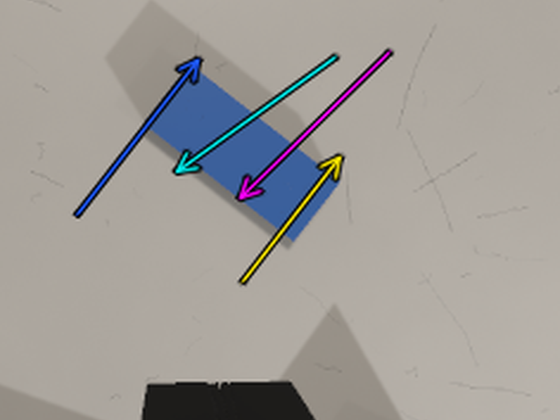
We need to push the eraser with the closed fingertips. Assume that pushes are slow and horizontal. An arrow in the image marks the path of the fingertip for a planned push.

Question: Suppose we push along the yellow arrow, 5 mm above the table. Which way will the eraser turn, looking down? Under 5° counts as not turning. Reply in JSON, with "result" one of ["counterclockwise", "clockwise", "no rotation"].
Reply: {"result": "counterclockwise"}
